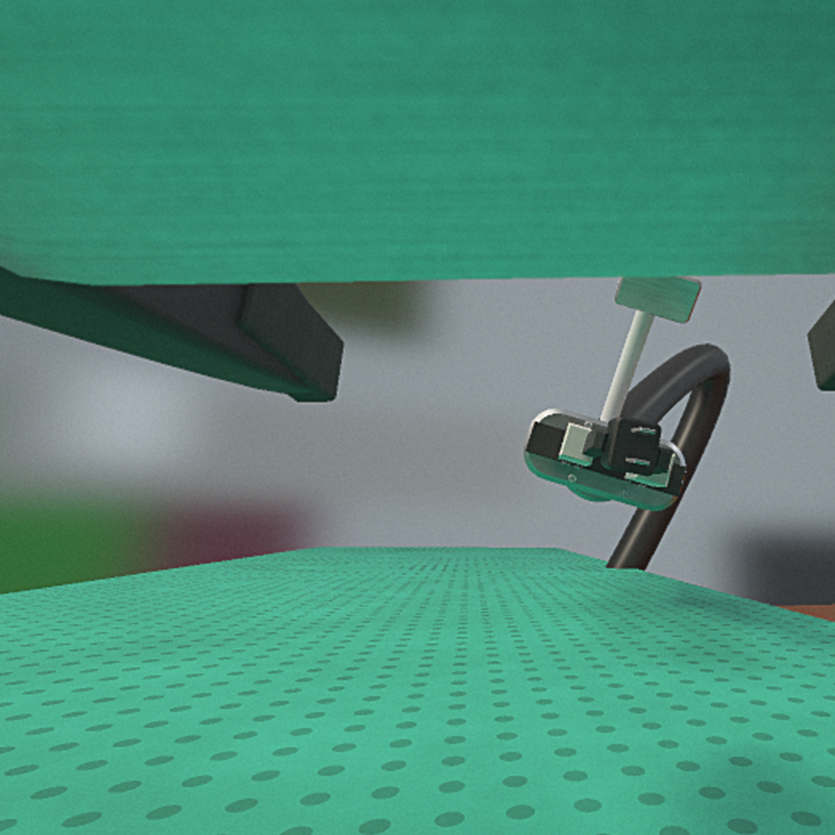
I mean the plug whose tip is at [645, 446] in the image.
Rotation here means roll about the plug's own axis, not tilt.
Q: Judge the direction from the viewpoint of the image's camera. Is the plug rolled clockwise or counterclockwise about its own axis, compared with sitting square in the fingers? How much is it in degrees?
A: 5° counterclockwise
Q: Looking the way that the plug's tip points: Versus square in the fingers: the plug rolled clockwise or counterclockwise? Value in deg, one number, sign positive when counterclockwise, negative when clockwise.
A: -5
